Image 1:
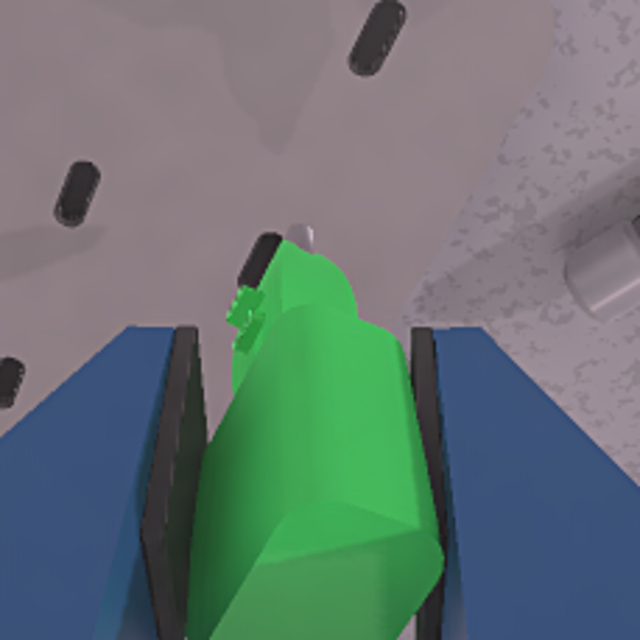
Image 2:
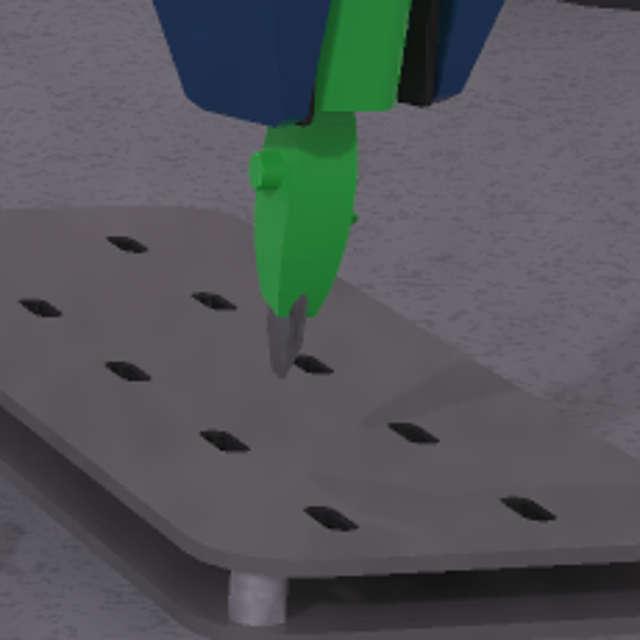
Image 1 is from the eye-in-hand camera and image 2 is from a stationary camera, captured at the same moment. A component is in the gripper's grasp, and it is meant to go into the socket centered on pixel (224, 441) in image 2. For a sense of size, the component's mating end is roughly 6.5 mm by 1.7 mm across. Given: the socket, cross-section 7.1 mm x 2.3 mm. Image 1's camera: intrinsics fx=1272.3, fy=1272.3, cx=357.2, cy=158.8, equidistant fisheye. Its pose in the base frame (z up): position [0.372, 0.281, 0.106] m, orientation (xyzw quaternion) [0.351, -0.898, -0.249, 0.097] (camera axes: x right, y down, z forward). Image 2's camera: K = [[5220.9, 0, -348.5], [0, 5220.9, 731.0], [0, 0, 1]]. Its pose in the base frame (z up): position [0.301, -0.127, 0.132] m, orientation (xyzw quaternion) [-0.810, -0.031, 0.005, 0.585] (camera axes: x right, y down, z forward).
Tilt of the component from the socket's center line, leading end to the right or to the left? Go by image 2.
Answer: left
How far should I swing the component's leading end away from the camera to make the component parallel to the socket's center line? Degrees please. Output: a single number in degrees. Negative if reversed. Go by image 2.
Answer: -9
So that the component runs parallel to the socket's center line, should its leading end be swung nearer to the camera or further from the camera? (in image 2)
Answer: nearer
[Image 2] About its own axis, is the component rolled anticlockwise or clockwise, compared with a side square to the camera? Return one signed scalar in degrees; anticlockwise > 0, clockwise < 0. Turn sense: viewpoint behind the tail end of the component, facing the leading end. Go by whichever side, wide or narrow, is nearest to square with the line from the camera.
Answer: 21
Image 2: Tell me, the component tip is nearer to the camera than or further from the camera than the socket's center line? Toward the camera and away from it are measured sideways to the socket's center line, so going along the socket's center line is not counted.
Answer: nearer
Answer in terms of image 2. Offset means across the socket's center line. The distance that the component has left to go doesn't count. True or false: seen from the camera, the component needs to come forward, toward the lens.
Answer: False
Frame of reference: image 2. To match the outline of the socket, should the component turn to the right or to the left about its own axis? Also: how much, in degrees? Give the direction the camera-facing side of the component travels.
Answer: 3° right
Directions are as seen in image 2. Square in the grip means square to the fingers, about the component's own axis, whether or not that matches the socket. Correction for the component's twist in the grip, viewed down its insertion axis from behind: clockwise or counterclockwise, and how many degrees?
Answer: Counterclockwise 27°
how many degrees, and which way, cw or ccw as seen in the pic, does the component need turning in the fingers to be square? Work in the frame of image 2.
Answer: 27° ccw
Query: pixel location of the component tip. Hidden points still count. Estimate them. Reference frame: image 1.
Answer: (288, 237)
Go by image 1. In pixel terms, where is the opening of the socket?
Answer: (261, 263)
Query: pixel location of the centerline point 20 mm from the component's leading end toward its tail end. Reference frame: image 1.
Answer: (294, 356)
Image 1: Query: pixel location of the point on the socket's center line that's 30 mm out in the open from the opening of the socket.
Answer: (238, 491)
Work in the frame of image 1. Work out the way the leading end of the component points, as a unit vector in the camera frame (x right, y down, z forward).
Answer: [-0.07, -0.37, 0.93]
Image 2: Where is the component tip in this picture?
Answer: (278, 372)
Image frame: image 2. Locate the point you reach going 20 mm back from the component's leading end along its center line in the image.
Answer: (309, 165)
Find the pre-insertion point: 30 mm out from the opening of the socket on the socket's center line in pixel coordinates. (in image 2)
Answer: (245, 120)
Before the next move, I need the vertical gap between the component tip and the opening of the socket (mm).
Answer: 8.9
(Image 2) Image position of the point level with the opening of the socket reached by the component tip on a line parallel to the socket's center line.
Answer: (271, 468)
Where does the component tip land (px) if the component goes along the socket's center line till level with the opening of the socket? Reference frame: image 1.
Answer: (292, 182)
